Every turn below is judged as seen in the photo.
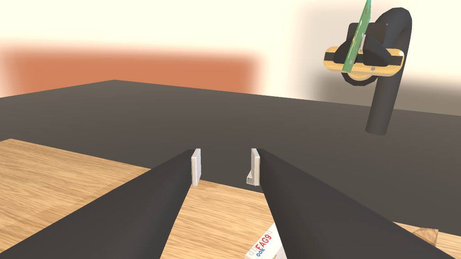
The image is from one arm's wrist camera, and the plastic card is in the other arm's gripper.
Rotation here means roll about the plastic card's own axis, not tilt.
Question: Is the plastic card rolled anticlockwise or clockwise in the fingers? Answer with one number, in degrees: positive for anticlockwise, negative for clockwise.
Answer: -7.5
